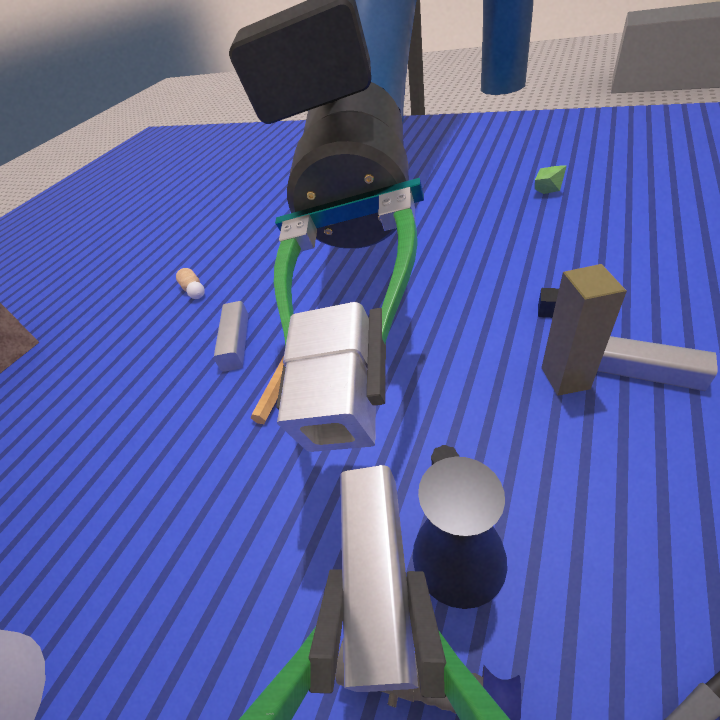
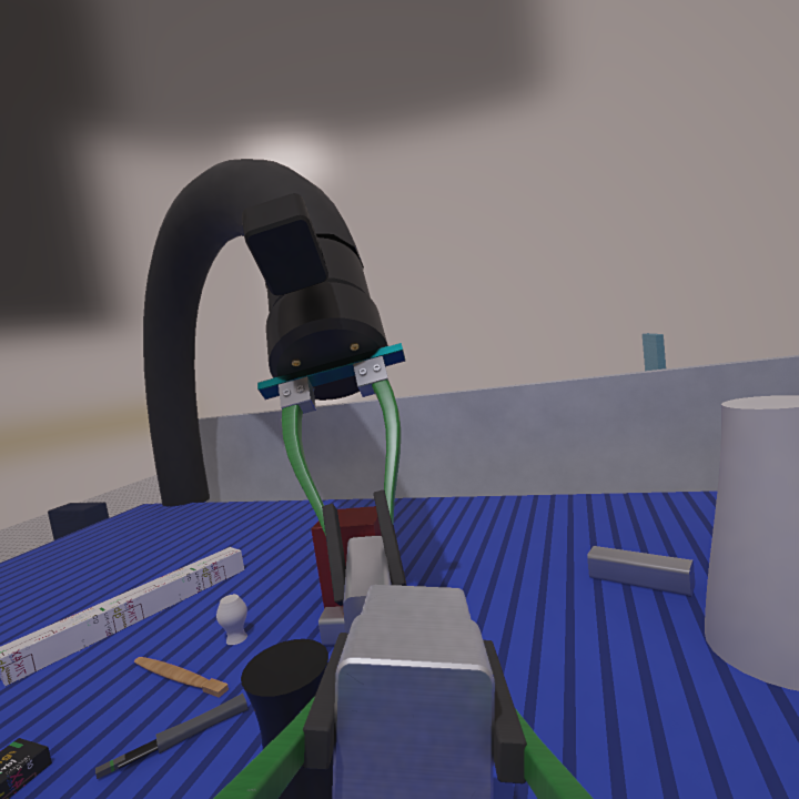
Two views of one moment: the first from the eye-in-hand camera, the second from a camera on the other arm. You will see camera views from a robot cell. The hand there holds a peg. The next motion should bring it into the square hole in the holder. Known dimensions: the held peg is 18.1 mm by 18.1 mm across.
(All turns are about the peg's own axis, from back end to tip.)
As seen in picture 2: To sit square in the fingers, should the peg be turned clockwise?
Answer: no

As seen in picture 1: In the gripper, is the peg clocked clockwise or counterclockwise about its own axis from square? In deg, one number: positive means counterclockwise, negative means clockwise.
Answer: +12

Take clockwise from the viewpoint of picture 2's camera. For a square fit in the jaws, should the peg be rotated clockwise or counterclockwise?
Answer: counterclockwise
